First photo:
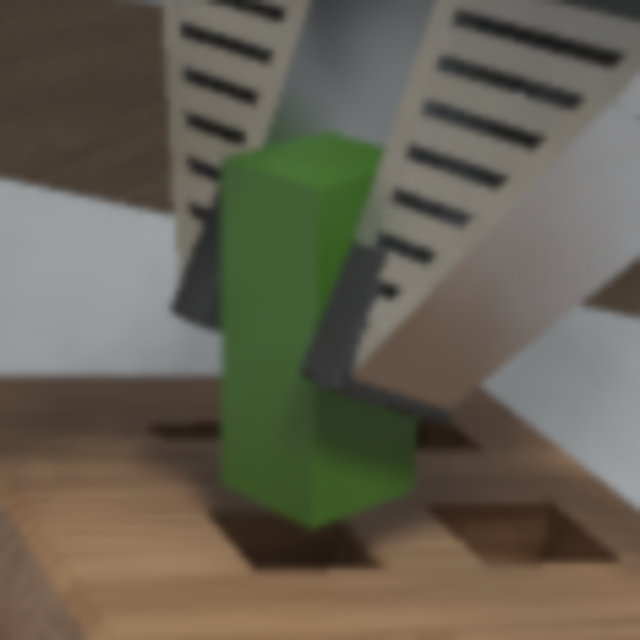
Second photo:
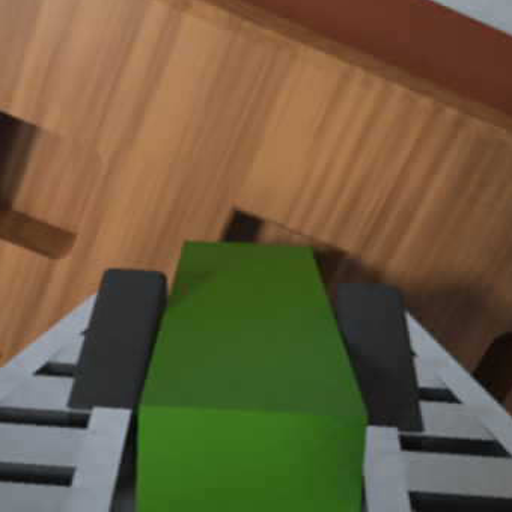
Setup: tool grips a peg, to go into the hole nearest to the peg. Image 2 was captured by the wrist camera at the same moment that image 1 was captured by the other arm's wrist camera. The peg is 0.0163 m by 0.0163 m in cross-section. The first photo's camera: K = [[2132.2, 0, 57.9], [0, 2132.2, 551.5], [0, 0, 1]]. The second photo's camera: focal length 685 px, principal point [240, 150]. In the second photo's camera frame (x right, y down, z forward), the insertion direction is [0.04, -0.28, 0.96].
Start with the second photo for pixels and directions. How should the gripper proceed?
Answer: Swing the peg's back end 2.3° left and 7.2° farther from the camera, pivoting on its tip. Twist it 19.7° clockwise, as seen from its back end. Move the peg 3.2 mm right and 1.3 mm farther from the camera. Then slide it straight in.
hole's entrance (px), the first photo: [297, 539]
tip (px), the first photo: [316, 487]
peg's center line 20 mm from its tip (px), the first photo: [320, 331]
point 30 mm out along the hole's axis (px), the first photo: [332, 307]
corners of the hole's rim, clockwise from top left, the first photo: [211, 514], [333, 510], [386, 565], [258, 569]
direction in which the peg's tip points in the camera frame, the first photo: [0.03, 0.90, 0.44]
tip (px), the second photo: [243, 303]
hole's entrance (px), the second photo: [267, 283]
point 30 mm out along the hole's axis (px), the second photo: [266, 421]
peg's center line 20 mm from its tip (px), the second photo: [245, 377]
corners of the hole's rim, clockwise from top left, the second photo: [236, 211], [345, 255], [297, 350], [192, 309]
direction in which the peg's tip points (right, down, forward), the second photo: [0.00, -0.16, 0.99]
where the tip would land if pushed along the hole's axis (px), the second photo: [245, 274]
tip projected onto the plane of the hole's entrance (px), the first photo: [307, 550]
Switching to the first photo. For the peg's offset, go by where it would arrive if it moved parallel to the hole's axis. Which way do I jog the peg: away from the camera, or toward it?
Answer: away
